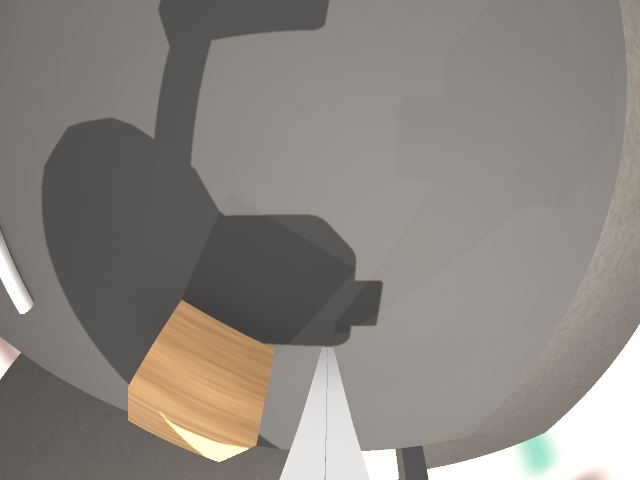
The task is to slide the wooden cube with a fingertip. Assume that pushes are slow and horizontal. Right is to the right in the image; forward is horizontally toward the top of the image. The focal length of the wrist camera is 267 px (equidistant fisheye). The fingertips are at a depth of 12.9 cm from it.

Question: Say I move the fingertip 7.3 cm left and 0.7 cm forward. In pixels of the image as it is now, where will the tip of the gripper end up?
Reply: (192, 331)

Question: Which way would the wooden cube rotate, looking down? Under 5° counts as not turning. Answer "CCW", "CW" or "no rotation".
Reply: CCW

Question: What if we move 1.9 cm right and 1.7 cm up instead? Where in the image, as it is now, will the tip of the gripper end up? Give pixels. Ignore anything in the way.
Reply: (366, 377)

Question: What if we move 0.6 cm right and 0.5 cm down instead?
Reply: (338, 343)

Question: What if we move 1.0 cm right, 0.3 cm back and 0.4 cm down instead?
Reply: (345, 348)
